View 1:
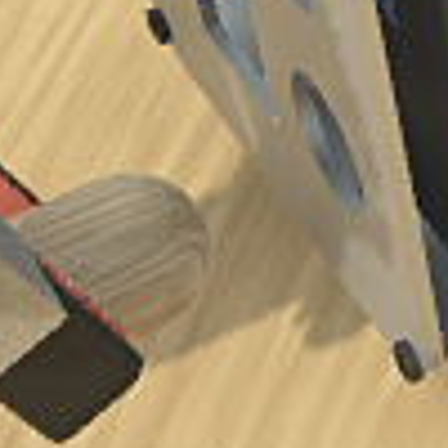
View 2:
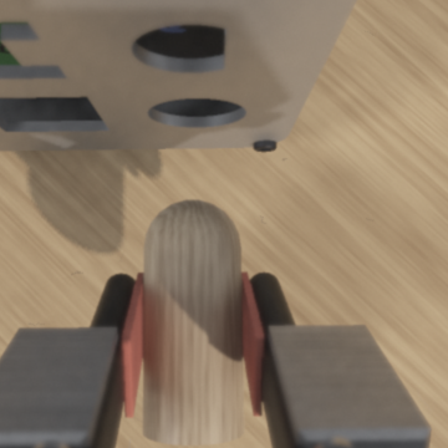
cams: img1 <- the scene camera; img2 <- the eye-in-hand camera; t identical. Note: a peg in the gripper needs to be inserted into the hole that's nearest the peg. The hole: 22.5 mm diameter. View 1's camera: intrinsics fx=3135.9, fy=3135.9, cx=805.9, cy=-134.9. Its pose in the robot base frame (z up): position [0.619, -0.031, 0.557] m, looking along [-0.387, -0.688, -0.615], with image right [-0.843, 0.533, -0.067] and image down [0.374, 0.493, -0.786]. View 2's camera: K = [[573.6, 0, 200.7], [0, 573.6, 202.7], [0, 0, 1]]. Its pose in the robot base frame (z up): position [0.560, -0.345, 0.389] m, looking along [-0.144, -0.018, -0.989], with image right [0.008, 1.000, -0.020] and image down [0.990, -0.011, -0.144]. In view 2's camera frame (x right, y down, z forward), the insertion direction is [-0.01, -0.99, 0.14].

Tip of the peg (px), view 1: [201, 220]
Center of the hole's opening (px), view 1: [327, 144]
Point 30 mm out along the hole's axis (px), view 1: [127, 234]
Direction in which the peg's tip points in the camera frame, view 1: [0.84, -0.37, 0.39]
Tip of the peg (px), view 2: [192, 200]
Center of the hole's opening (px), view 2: [197, 114]
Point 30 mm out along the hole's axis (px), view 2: [197, 245]
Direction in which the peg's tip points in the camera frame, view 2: [-0.01, -0.99, 0.14]
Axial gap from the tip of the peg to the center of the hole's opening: 19.4 mm
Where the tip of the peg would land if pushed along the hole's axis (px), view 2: [191, 120]
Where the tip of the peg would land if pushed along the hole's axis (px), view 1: [328, 163]

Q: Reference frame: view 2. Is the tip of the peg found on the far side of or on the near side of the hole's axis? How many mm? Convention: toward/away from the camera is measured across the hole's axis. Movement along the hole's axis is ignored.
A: Far side, 4.7 mm

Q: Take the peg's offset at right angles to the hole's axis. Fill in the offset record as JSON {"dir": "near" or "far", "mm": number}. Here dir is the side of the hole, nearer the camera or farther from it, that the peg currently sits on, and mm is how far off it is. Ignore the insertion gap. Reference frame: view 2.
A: {"dir": "far", "mm": 4.7}

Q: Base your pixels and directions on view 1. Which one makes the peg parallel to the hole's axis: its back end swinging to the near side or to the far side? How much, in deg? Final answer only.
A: 0.0 degrees
